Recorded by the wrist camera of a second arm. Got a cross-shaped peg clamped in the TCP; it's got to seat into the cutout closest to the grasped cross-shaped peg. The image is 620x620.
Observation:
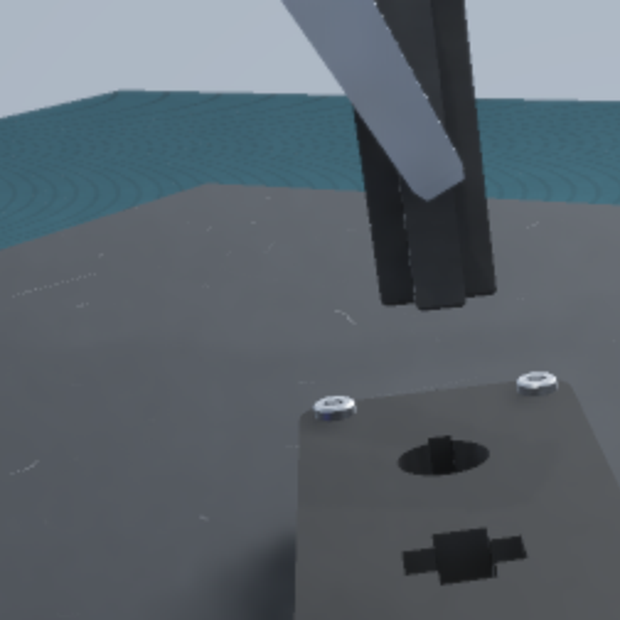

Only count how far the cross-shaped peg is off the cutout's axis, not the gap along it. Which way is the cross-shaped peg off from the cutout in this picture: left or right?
right
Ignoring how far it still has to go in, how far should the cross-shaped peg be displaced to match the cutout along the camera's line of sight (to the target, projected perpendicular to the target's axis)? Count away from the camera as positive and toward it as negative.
-12 mm
